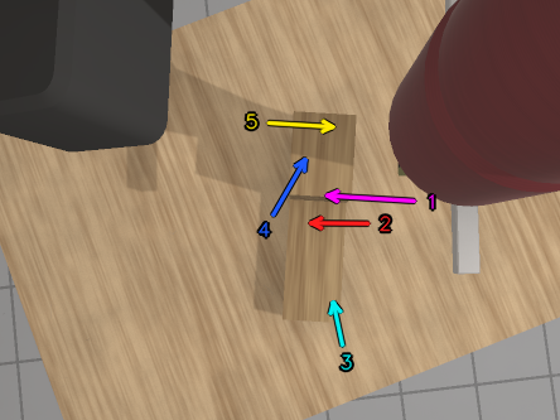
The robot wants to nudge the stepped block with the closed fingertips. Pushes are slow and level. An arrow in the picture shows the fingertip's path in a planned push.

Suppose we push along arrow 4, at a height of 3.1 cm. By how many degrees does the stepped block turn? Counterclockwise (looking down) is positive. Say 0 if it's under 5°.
-24

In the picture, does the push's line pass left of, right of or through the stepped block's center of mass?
Left of it

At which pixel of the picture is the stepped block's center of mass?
(318, 195)
